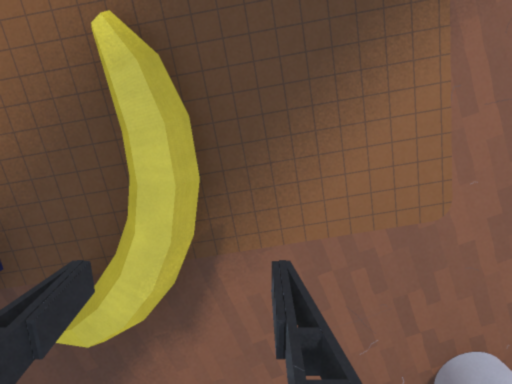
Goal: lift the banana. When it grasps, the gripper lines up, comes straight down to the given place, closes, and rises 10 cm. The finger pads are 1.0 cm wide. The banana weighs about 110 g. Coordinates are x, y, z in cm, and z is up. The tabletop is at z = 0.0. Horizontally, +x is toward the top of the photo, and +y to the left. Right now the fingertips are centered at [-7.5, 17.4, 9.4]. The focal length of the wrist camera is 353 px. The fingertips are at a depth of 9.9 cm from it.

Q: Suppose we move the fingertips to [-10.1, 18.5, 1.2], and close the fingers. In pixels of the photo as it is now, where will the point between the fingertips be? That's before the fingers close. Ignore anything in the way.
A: [194, 240]

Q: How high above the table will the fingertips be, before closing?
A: 1.2 cm

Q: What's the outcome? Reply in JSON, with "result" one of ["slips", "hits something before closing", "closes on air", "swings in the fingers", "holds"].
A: {"result": "hits something before closing"}

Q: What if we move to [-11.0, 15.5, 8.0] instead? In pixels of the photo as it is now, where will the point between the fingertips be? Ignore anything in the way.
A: [251, 344]

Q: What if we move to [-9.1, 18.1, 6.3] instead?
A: [182, 273]

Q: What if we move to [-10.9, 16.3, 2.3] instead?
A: [237, 262]

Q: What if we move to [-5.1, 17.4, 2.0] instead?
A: [211, 146]

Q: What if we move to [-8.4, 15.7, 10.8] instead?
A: [242, 339]

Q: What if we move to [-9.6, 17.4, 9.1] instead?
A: [188, 331]

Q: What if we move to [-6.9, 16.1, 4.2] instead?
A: [237, 198]

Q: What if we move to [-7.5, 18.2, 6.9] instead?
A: [174, 238]
